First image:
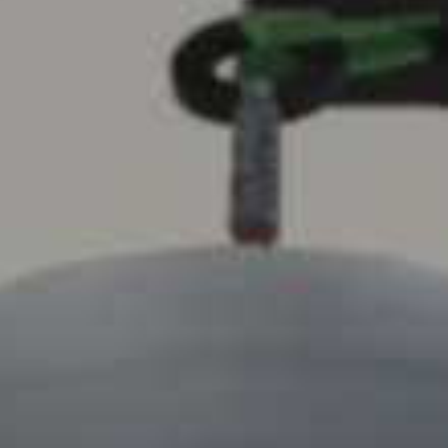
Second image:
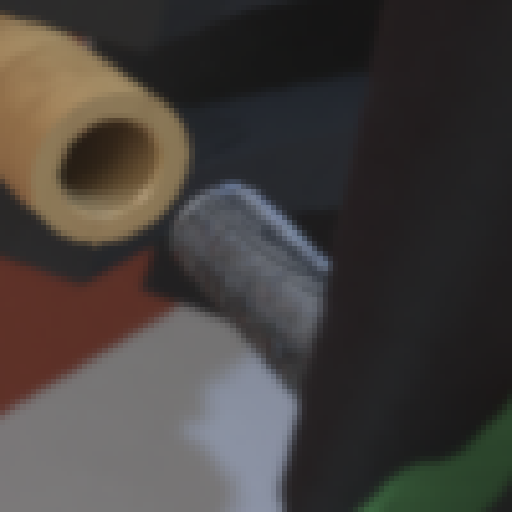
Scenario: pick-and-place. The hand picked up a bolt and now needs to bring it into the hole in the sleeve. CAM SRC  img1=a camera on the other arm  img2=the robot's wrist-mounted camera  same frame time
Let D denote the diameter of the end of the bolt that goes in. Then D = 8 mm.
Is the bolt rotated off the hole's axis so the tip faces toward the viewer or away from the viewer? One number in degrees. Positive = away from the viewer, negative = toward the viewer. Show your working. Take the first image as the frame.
Tip at (255, 232)
50 mm back along its center line: (259, 51)
If it were straight, that would be at (264, 30)
The difference has a component of 21.2 px away from the viewer
At about 4.21 px/mm, that's 21.2 / 4.21 = 5.0 mm
Its tail end leans asin(5.0 / 50) = 6° that way, so its tip points toward the viewer
So: -6
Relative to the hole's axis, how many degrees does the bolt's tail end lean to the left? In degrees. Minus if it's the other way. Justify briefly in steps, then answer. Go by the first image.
Tip at (255, 232)
50 mm back along its center line: (259, 51)
If it were straight, that would be at (264, 30)
The difference has a component of 4.5 px to the left
At about 5.5 px/mm, that's 4.5 / 5.5 = 0.8 mm
Its tail end leans asin(0.8 / 50) = 1° that way, so its tip points to the right
So: 1
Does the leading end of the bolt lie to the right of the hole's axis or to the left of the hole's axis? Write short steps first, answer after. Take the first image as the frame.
Tip at (255, 232), hole at (241, 348)
Gap along the axis ≈ 19.8 mm
Pushed straight in, it lands at (249, 342)
Its miss has a component of 7.5 px to the right
Scale that way ≈ 7.34 px/mm
Offset = 7.5 / 7.34 = 1.0 mm
So: Right
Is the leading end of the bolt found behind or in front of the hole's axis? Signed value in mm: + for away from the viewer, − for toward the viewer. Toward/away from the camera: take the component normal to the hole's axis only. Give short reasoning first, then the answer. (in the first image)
The first image: tip at (255, 232), hole at (241, 348)
The second image: tip at (221, 230), hole at (109, 168)
Let g be the gap along the axis, d the offset away from the first image's camera, and s the offset to the right in the first image
s ≈ 1.0 mm
In the first image it looks 17.3 mm out along the axis: 0.83 g - 0.56 d = 17.3
In the second image it looks -1.7 mm across the axis (down is positive): 0.58 d - 0.82 s = -1.7
Solving: g = 19.8 mm, d = -1.5 mm
So: -1.5
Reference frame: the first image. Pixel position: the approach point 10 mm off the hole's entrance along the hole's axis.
(244, 291)
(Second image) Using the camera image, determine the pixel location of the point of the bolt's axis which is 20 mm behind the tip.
(306, 324)
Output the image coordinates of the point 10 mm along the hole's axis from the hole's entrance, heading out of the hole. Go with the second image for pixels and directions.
(152, 203)
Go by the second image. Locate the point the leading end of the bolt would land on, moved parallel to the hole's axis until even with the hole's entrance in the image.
(128, 157)
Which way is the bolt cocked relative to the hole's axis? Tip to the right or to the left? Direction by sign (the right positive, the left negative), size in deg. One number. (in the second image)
6
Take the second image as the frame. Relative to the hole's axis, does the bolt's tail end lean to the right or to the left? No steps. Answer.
Left
